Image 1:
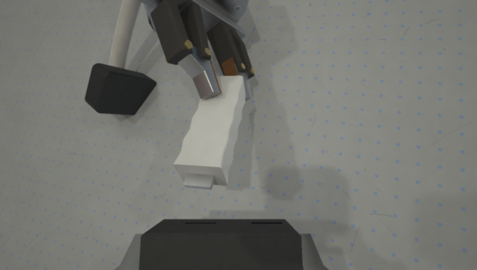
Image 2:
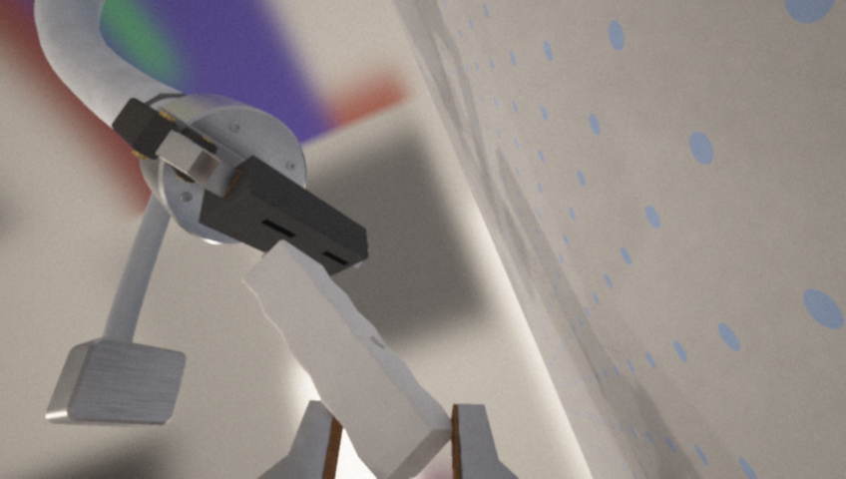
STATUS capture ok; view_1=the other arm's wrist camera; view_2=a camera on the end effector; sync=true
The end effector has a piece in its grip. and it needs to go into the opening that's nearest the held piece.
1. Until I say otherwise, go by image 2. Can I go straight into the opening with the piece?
No. Swing the piece's back end 27.2° left and 18.3° away from the camera, pivoting on its tip. Twist it 11.2° counterclockwise, as seen from its back end. Move the piece 3 mm away from the camera. Then slide it straight in.
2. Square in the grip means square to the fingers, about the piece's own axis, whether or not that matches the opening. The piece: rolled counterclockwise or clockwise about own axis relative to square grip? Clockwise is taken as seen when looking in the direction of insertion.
counterclockwise
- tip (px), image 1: (197, 187)
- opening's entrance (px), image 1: (200, 223)
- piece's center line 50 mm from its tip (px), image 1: (219, 113)
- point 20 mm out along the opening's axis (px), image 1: (201, 178)
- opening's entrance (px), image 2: (279, 228)
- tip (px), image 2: (276, 261)
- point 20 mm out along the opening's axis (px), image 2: (276, 277)
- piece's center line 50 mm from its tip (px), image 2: (360, 371)
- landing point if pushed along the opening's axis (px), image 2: (278, 223)
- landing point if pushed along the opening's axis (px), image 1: (196, 221)
